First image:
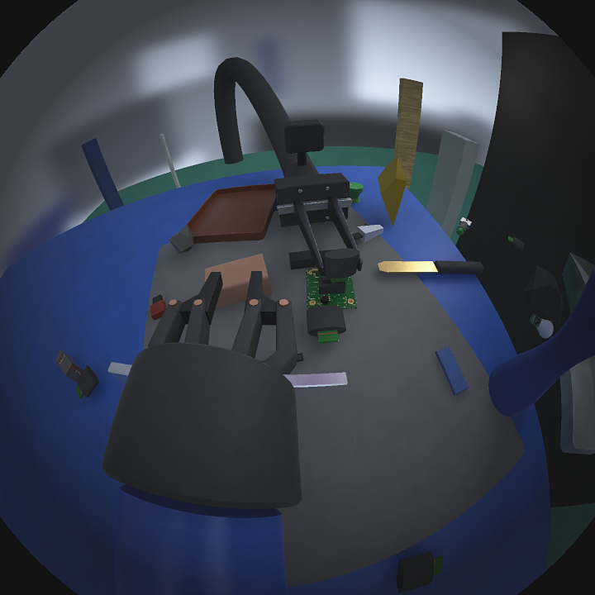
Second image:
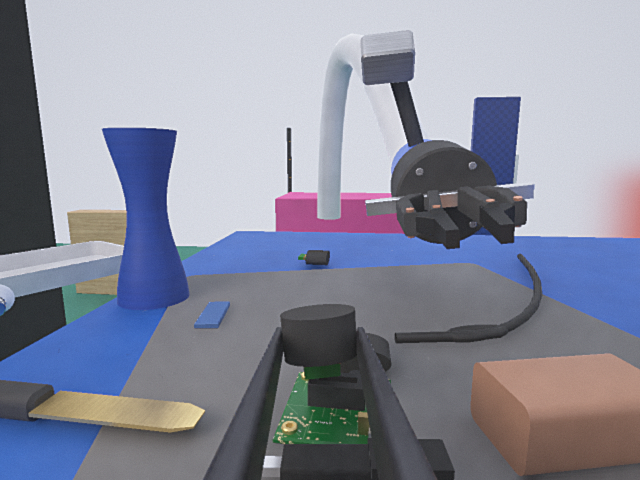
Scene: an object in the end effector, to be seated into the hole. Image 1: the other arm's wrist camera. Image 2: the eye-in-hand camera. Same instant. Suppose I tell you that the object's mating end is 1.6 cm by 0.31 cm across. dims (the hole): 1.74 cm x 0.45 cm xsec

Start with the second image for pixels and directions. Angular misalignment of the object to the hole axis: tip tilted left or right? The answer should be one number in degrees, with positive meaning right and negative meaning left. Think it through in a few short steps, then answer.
Tip at [322, 375]
30 mm back along its center line: [317, 313]
If it were straight, that would be at [322, 311]
The difference has a component of 4.4 px left
At about 2.35 px/mm, that's 4.4 / 2.35 = 1.9 mm
Its back end leans asin(1.9 / 30) = 4° that way, so its tip points right
Answer: 4
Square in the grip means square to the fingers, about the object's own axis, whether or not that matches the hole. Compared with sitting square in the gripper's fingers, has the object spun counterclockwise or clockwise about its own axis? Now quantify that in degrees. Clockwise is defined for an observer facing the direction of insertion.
5° counterclockwise
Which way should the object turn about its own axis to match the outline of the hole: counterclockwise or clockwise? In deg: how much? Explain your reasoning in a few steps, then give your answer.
Across its tip, its midline runs from [305, 377] to [339, 374]
Matched to the hole, that would run from [305, 375] to [339, 376]
So it's rolled about 13° counterclockwise
Answer: 13° clockwise
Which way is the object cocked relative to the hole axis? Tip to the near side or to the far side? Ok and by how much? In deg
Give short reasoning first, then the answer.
If it were straight, the object would be seen about 60° from end-on
It's seen about 56° from end-on
Its back end leans 60 - 56 = 4° to the near side, so its tip points to the far side
Answer: 4° to the far side
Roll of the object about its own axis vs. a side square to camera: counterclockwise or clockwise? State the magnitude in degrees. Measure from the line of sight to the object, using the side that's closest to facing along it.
3° counterclockwise
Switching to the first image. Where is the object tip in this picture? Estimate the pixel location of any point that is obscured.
[339, 280]
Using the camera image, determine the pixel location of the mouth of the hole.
[331, 281]
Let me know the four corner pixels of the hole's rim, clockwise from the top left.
[322, 280], [340, 279], [341, 283], [322, 283]
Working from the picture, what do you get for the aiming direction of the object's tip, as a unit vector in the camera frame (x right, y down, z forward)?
[0.02, 0.70, 0.71]
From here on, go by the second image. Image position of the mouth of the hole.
[337, 378]
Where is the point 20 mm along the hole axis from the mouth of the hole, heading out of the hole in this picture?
[337, 336]
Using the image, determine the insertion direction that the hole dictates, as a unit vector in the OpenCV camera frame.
[0.00, 0.98, 0.19]
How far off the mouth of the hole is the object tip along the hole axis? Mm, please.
0.8 mm
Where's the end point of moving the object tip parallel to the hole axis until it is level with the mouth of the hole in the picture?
[322, 377]
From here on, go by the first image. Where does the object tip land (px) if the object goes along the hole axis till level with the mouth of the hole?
[338, 281]
